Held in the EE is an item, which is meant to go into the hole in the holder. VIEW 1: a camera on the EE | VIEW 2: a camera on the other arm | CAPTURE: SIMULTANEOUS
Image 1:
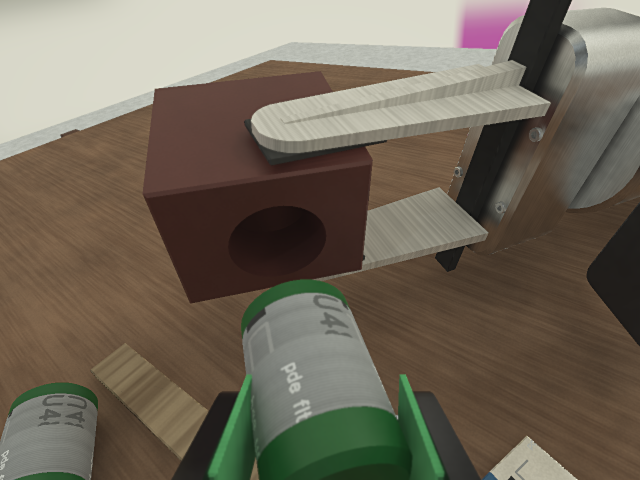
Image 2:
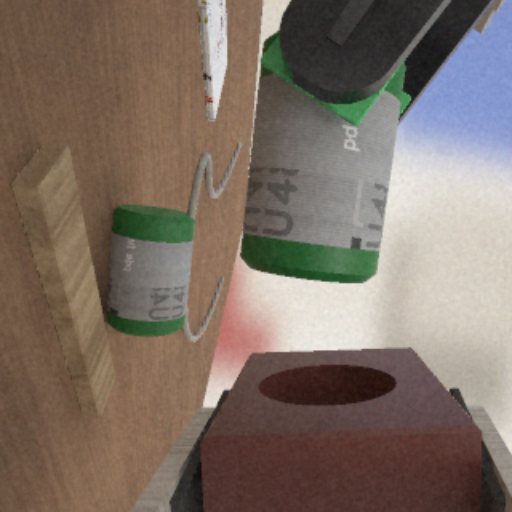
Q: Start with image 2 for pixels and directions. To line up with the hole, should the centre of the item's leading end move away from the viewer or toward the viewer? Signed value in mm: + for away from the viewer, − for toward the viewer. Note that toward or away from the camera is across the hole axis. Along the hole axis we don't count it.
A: 0.1

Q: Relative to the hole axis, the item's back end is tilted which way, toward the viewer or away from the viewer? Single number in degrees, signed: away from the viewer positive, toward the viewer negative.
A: -1

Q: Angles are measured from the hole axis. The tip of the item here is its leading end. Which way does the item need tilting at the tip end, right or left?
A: Right

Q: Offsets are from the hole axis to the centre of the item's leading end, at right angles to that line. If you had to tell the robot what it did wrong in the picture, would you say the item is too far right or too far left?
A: I'd say it's too far left.

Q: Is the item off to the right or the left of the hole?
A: It's off to the left.

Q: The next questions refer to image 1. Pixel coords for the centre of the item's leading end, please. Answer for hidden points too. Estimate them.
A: [294, 315]

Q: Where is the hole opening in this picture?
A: [278, 244]

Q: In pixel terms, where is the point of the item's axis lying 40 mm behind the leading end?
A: [333, 461]

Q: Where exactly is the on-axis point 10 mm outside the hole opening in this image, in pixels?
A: [284, 267]

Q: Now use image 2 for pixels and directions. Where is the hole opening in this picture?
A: [327, 382]

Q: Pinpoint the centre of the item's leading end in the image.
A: [308, 273]

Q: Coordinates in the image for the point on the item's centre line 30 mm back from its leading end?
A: [325, 133]

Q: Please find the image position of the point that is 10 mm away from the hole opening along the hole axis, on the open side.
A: [326, 338]

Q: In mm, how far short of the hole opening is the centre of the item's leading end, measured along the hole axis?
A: 24.7 mm

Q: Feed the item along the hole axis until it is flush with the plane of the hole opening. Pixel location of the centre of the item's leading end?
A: [311, 383]

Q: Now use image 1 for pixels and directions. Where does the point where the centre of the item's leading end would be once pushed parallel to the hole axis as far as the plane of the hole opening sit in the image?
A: [279, 252]
